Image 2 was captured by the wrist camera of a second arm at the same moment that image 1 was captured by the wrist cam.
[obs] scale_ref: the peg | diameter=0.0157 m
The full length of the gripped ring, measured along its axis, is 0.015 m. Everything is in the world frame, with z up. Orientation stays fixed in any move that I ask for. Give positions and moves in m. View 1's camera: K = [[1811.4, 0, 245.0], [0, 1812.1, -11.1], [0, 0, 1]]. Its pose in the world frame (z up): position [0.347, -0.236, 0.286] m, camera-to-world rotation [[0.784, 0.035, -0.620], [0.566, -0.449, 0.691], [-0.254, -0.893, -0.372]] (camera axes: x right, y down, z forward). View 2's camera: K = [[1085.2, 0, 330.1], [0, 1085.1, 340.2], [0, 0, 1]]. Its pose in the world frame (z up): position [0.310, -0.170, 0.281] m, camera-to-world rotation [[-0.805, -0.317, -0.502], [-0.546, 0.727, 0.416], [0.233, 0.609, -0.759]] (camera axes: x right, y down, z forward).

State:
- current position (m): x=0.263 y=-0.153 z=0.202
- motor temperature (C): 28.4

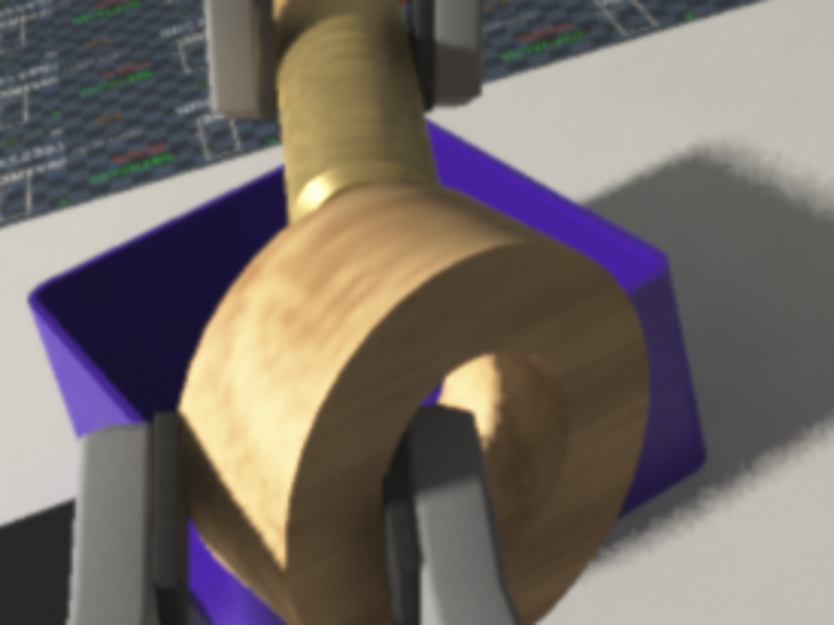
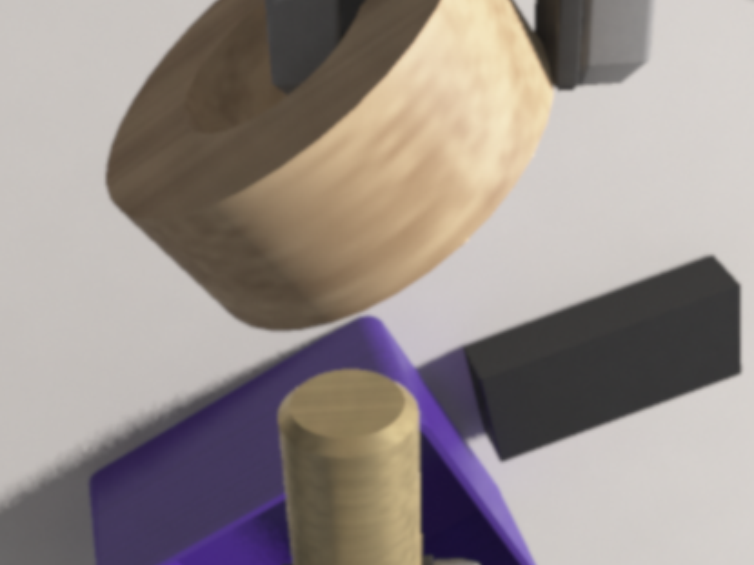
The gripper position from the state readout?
x=0.263 y=-0.153 z=0.202
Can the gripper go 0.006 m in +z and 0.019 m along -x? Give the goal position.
x=0.244 y=-0.153 z=0.208
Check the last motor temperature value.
28.4 C
